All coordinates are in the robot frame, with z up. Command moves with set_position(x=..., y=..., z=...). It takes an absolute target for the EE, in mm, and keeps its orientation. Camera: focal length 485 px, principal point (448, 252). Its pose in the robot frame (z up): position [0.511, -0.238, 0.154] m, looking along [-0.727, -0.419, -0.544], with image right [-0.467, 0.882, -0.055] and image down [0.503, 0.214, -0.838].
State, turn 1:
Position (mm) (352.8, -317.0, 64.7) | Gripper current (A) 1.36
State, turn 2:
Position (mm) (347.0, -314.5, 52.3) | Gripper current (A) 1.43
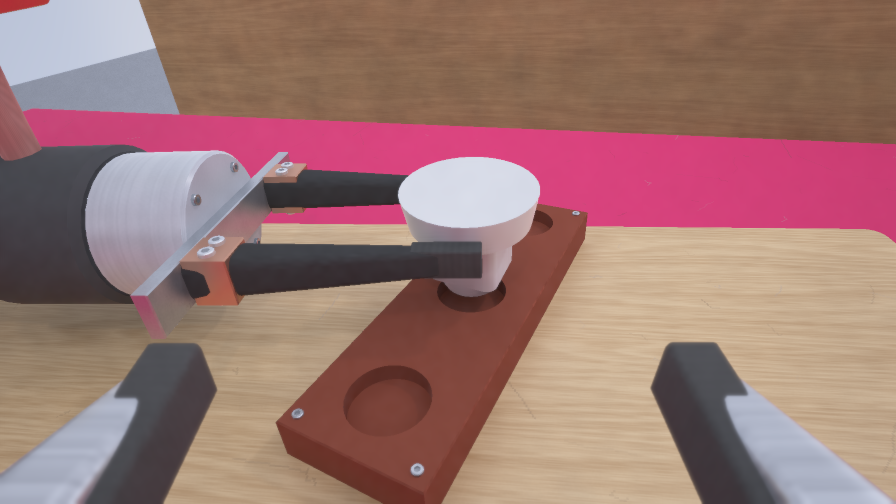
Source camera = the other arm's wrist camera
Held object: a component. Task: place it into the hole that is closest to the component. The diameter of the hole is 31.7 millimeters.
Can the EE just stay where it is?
set_position(x=347.0, y=-314.5, z=52.3)

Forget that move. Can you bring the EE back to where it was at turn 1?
set_position(x=352.8, y=-317.0, z=64.7)

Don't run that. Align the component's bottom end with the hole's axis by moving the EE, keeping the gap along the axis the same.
set_position(x=353.6, y=-311.6, z=52.3)
